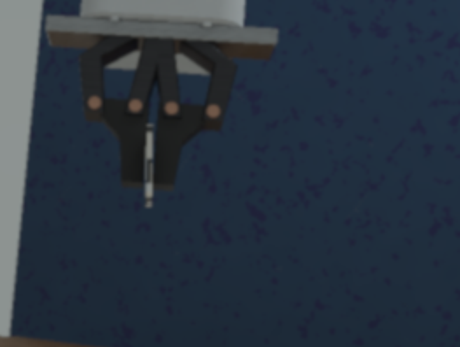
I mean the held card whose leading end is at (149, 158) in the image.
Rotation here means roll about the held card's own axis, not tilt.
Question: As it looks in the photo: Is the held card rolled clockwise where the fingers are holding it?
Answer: No
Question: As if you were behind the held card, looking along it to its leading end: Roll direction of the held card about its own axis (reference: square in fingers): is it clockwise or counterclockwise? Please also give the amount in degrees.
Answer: Clockwise, 4 deg
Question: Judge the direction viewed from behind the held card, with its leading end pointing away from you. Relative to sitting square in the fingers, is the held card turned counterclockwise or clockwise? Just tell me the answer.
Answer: Clockwise
